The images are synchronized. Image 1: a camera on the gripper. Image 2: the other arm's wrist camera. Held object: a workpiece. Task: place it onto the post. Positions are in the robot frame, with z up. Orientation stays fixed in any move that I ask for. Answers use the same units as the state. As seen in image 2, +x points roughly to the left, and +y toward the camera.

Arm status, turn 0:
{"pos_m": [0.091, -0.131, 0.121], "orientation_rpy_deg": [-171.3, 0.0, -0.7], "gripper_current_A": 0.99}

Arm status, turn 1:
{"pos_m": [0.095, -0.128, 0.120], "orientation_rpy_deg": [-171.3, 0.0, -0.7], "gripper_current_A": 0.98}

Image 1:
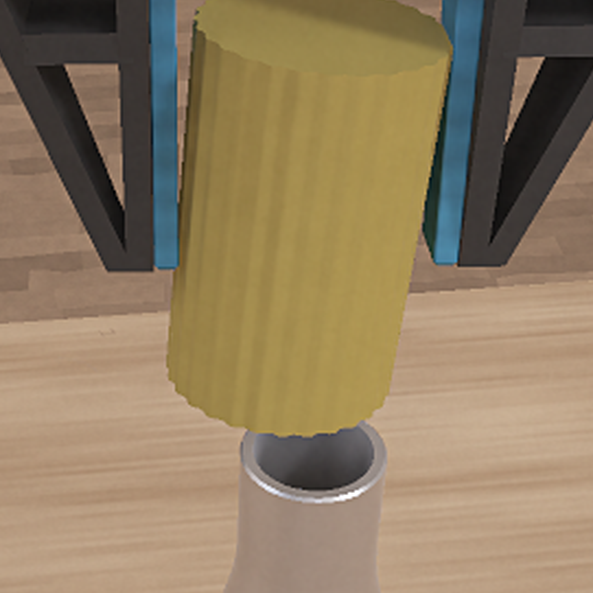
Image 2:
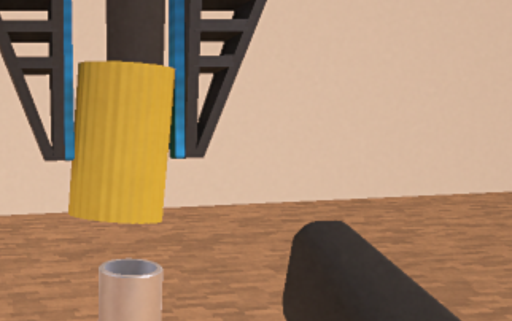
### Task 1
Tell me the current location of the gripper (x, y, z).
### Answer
[0.095, -0.128, 0.120]
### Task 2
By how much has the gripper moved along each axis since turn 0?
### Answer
[0.004, 0.003, -0.001]
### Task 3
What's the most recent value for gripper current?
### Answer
0.98 A
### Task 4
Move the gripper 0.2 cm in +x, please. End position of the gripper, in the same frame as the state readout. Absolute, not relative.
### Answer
[0.097, -0.128, 0.120]
